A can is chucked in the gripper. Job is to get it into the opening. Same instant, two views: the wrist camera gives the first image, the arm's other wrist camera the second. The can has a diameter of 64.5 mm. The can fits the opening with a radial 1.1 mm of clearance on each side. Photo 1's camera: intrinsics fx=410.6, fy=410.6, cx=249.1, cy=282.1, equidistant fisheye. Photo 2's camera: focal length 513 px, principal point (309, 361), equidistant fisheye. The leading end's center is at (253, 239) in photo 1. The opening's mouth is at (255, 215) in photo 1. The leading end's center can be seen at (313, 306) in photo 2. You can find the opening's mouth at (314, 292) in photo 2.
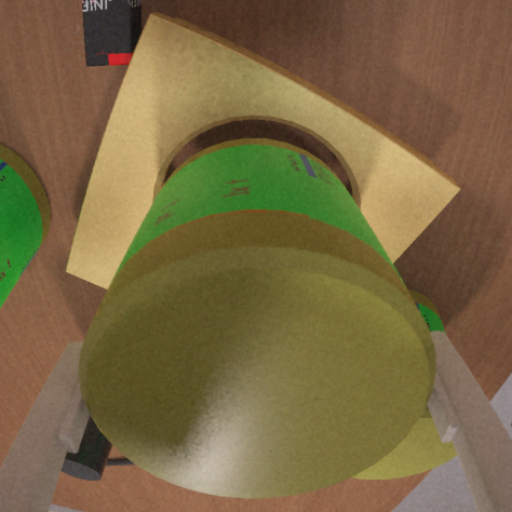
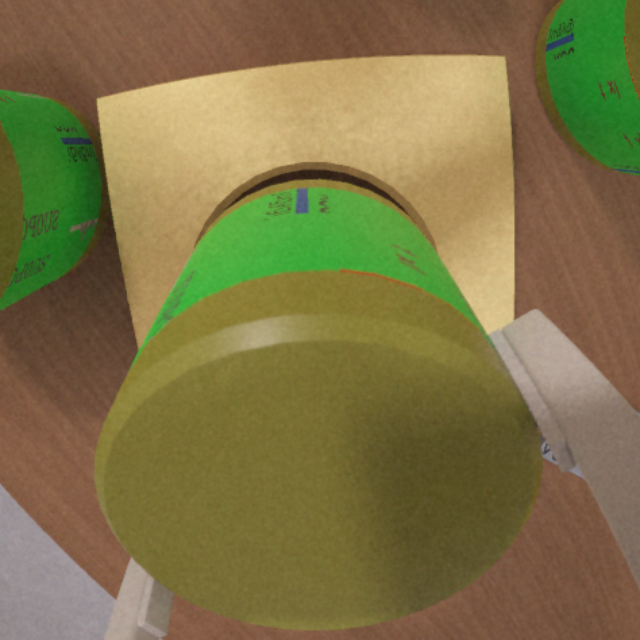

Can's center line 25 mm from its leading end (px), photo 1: (254, 282)
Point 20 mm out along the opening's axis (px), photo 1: (252, 252)
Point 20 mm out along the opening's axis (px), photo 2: (313, 314)
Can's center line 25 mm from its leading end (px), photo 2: (315, 360)
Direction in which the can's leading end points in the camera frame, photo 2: [-0.01, -0.54, 0.84]
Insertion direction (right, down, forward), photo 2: [0.02, -0.38, 0.92]
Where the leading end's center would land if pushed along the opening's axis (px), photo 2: (314, 292)
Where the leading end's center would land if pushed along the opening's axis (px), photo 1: (255, 216)

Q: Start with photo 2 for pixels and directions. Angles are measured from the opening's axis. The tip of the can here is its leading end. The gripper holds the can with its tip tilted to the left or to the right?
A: The tip is tilted to the left.

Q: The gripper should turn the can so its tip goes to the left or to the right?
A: So the tip goes to the right.

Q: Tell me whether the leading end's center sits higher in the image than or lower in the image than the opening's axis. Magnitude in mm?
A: 0 mm

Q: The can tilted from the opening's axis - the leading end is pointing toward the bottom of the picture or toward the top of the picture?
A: Up

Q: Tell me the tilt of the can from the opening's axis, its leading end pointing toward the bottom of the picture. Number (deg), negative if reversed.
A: -10

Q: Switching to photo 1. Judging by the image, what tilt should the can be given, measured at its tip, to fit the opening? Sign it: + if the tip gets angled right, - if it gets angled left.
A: 3°

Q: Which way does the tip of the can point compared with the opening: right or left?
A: Left

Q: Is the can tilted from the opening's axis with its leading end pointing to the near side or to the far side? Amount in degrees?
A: Far side, 10 degrees

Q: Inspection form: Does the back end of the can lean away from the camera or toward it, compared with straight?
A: The back end leans 10° toward the camera.
